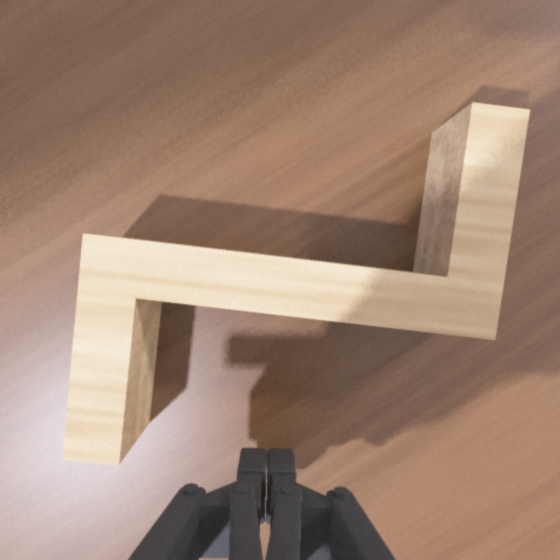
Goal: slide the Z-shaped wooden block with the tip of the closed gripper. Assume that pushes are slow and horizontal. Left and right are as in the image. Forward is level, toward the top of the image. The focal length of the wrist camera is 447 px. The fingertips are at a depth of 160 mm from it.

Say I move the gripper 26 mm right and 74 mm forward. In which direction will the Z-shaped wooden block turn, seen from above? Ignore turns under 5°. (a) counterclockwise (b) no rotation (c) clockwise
a
